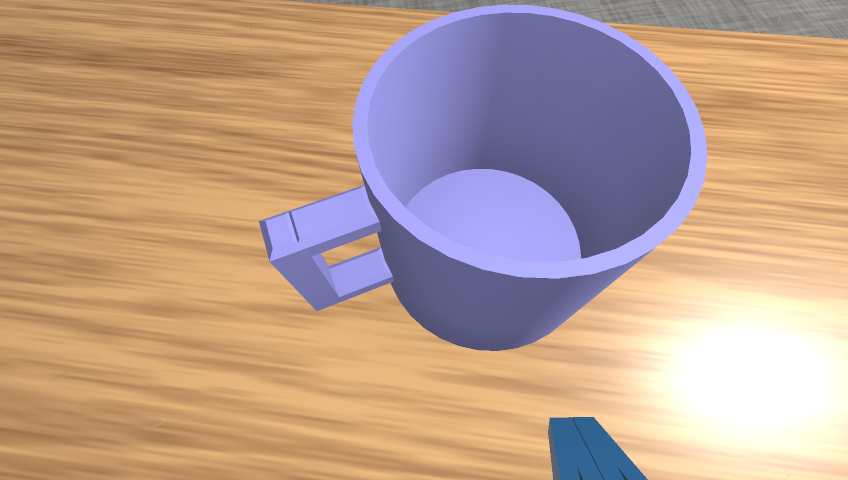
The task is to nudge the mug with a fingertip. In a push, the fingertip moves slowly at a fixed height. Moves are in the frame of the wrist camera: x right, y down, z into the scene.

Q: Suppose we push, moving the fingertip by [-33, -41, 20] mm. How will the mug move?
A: It slides, and turns clockwise by about 20° (seen from above).

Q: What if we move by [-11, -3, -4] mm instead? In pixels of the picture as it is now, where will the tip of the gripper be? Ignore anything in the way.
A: [525, 416]

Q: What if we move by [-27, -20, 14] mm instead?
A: [441, 318]

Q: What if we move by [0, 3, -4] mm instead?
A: [578, 450]
